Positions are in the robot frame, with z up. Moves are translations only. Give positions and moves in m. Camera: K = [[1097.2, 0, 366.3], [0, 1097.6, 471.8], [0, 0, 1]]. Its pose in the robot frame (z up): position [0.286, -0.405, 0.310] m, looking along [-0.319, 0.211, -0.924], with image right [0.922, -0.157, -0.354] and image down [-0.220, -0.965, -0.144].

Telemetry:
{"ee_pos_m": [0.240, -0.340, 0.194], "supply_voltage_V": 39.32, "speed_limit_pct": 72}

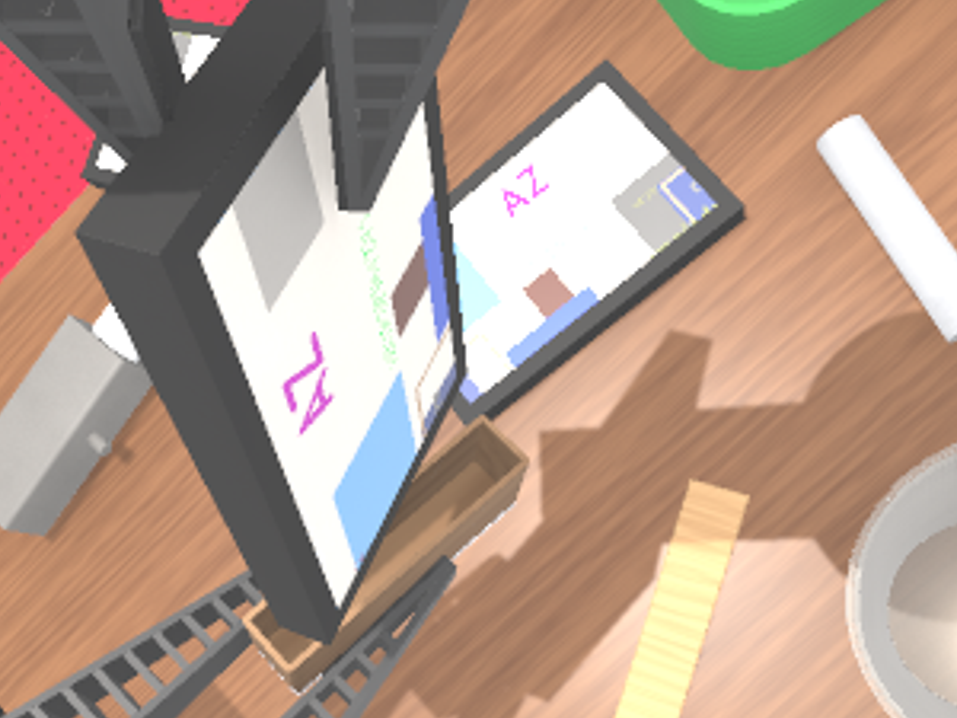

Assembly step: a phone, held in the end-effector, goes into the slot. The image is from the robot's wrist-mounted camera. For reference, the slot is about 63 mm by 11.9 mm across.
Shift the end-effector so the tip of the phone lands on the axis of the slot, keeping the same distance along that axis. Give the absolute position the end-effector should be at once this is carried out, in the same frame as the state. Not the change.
[0.242, -0.342, 0.194]
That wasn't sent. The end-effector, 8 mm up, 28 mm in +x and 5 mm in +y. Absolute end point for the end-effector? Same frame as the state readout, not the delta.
[0.268, -0.335, 0.202]
